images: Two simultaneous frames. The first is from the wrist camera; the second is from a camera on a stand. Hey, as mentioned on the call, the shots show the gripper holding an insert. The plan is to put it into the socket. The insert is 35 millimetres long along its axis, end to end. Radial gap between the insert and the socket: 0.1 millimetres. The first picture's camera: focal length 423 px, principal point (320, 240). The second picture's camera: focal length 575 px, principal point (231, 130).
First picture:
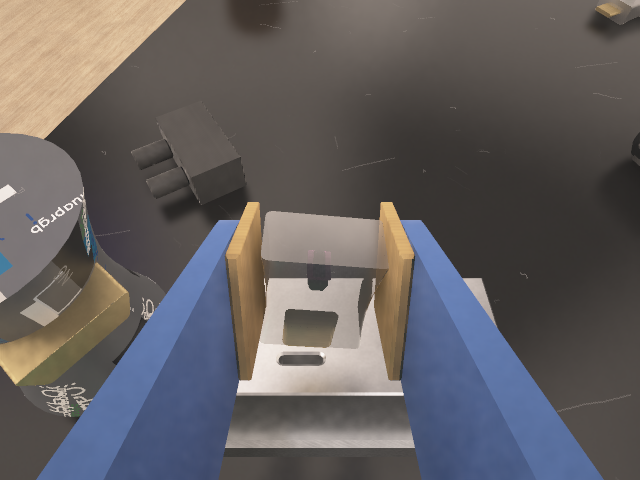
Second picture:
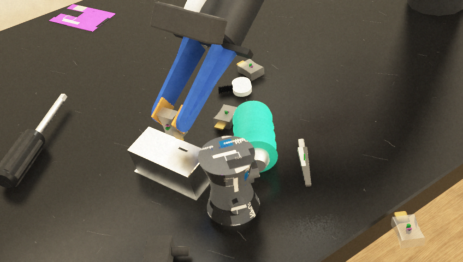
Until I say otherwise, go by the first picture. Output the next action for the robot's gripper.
Swing the insert's back end 7 degrees left, pivoting on its leading end. Shift the insert 0.0015 m left and 0.0022 m away from the camera. Then slide it straight in.

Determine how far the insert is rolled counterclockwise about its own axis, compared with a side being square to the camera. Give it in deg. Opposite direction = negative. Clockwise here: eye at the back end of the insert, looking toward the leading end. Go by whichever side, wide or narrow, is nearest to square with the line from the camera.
9

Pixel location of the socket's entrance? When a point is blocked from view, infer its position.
(301, 358)

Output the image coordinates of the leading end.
(306, 342)

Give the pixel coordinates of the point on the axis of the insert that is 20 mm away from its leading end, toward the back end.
(316, 291)

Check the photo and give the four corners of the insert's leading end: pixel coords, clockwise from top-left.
(284, 336), (329, 339), (329, 348), (283, 345)

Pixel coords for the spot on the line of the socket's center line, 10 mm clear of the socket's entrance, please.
(299, 339)

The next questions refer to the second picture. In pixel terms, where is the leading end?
(179, 138)

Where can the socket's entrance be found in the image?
(182, 149)

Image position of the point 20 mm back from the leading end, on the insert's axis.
(172, 124)

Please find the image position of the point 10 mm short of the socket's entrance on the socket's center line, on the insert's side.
(180, 142)

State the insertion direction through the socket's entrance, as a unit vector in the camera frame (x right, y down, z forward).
[0.18, 0.66, 0.73]

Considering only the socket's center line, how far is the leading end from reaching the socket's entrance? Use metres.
0.0121 m

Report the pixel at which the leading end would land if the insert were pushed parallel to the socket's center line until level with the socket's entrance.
(182, 147)

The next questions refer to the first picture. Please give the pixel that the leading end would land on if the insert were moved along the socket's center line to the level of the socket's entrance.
(307, 366)
